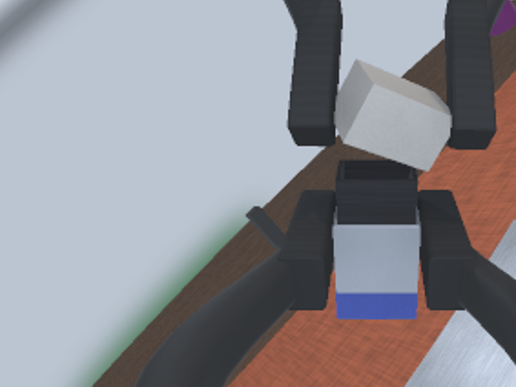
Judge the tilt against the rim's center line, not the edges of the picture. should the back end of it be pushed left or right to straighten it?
left
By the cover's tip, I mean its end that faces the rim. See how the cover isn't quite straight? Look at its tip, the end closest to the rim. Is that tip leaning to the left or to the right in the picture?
Left
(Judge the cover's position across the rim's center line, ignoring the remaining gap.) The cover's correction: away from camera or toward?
Toward the camera.
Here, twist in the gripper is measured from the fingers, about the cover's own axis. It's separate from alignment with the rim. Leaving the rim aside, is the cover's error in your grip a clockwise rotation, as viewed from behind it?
No
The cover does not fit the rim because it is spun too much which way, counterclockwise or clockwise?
counterclockwise
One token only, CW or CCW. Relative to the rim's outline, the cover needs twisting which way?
CW
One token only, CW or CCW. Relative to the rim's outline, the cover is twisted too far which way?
CCW
